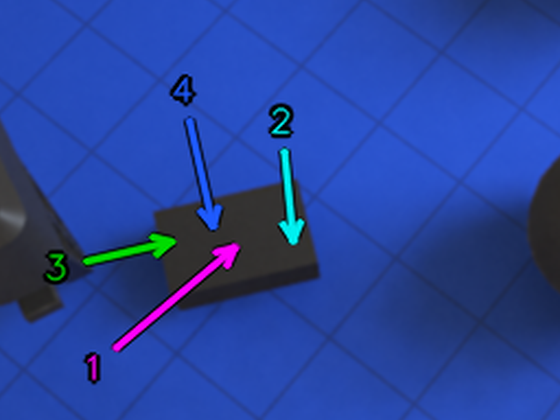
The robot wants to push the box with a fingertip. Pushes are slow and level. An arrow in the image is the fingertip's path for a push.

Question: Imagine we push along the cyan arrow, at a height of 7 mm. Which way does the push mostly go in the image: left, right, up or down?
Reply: down

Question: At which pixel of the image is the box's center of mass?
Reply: (238, 245)

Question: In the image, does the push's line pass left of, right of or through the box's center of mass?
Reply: Right of it

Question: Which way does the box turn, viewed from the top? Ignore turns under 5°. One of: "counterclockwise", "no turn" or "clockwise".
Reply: clockwise
